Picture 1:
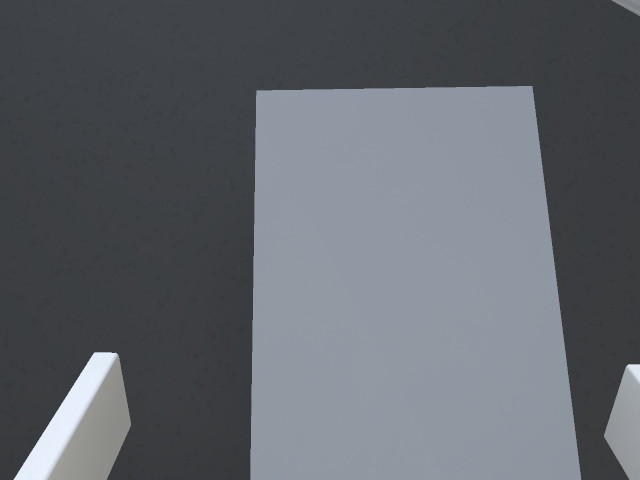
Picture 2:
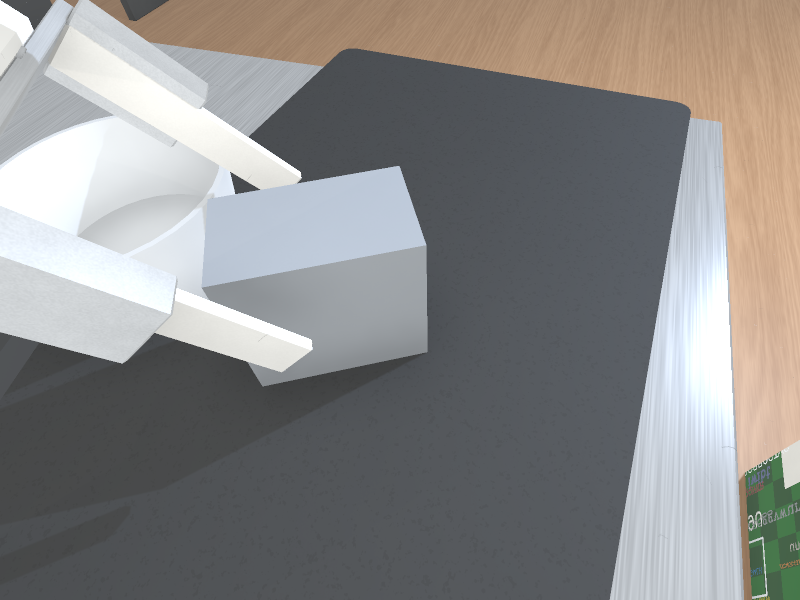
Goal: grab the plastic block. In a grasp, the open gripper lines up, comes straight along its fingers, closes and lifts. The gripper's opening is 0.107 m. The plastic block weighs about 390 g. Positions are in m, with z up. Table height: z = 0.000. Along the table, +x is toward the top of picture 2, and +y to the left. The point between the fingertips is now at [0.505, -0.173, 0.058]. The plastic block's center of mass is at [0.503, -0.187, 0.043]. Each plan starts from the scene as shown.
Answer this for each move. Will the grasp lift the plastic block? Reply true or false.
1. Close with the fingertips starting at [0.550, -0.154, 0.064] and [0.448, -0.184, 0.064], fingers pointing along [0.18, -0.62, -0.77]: true
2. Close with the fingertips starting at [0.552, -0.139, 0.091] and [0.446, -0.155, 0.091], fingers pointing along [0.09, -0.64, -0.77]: false
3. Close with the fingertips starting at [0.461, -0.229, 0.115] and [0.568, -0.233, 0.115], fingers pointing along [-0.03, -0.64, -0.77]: false
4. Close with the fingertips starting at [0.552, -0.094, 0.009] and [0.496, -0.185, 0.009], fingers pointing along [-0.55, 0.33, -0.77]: false
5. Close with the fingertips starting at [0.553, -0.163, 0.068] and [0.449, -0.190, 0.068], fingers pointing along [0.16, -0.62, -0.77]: true
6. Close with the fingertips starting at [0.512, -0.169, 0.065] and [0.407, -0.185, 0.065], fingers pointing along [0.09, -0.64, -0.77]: false
